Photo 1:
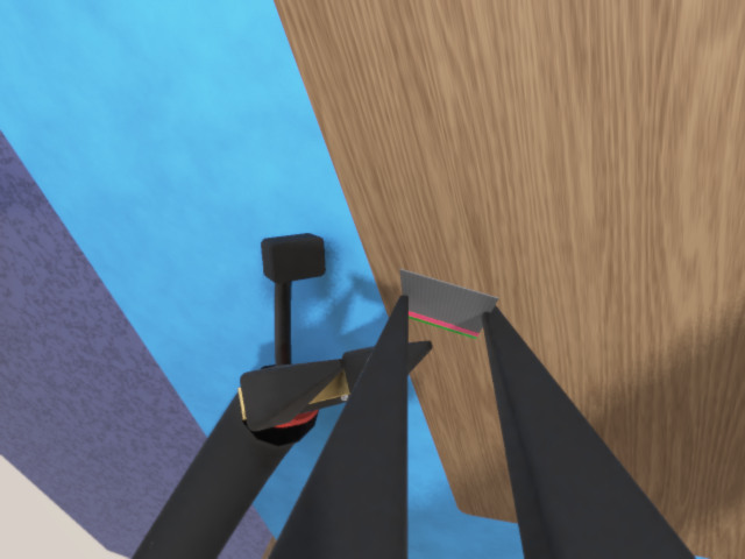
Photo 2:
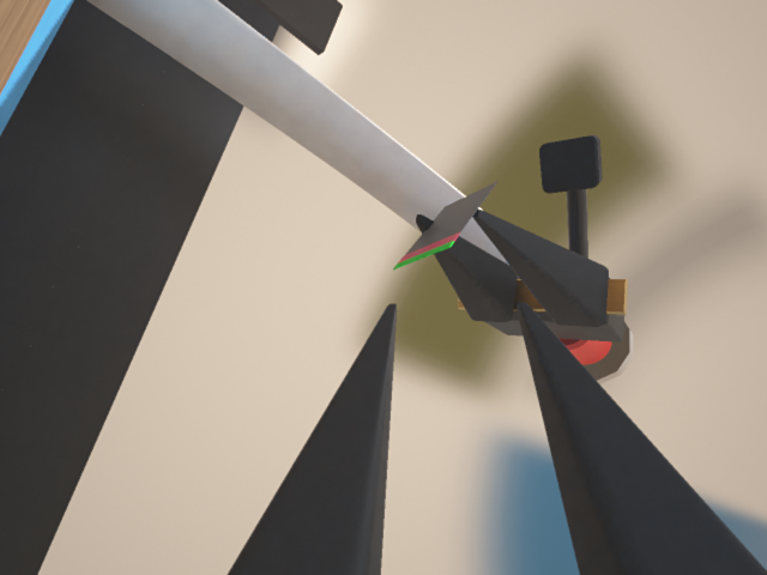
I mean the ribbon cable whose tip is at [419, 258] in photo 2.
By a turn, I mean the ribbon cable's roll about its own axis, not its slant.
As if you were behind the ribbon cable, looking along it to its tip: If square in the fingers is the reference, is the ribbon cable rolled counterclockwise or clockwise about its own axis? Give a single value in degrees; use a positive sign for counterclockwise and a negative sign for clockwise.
-18
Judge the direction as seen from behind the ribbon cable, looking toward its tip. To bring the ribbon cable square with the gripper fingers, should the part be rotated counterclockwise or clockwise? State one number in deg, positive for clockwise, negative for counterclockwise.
-18
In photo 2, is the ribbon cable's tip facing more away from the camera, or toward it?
Toward
